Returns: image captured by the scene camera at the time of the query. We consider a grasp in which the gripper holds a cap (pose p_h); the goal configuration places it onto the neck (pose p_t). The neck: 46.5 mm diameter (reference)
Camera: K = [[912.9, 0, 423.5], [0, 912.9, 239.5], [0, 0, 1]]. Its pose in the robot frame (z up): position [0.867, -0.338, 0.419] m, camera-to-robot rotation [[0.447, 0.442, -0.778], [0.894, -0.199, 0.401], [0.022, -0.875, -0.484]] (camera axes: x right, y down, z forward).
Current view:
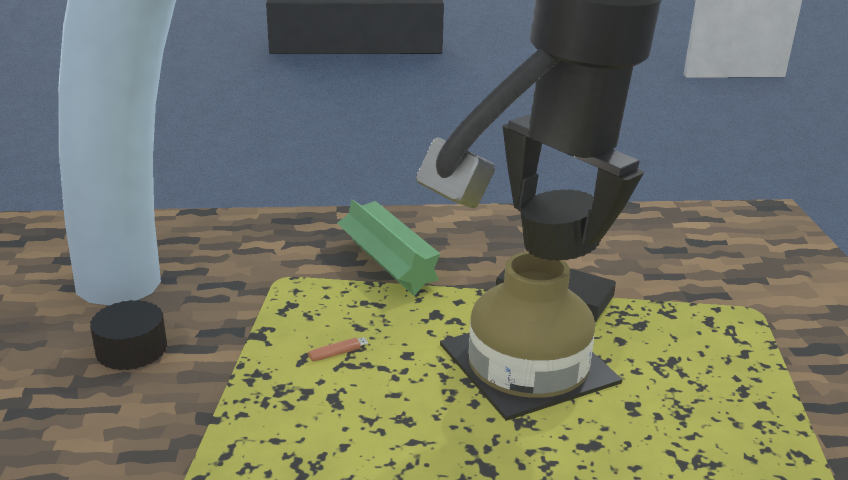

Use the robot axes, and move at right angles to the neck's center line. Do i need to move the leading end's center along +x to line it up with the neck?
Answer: no
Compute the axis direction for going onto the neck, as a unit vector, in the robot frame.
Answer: [0.00, 0.00, -1.00]
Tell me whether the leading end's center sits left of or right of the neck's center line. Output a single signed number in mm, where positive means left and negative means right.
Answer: -15.4
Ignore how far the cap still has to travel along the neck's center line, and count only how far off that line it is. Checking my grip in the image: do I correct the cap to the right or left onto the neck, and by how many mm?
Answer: Left, 15.4 mm
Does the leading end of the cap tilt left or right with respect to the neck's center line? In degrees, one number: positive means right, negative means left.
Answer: +10
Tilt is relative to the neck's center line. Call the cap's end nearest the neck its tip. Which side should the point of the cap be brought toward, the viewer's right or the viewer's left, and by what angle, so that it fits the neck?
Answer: The viewer's left, 10°
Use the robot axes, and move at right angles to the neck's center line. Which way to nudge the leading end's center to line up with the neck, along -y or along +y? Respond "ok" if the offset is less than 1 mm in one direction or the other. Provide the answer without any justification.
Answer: -y
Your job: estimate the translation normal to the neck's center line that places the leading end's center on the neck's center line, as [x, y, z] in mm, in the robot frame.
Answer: [-12.4, -10.0, 0.0]
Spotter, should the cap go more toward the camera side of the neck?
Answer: No
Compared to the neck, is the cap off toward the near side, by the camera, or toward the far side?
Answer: Toward the near side, 4.1 mm.
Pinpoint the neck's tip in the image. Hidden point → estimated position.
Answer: (537, 266)
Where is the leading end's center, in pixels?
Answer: (562, 241)
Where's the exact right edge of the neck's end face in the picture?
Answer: (568, 269)
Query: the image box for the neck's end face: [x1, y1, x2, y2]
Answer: [506, 251, 568, 282]
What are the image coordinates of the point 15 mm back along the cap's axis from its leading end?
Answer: (560, 222)
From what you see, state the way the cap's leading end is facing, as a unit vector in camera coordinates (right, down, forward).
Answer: [0.15, 0.88, 0.46]
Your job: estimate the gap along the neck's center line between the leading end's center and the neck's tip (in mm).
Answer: 24.5
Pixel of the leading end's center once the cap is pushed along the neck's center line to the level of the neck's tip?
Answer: (559, 271)
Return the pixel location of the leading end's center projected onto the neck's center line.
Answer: (540, 236)
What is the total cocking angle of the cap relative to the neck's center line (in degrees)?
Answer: 10
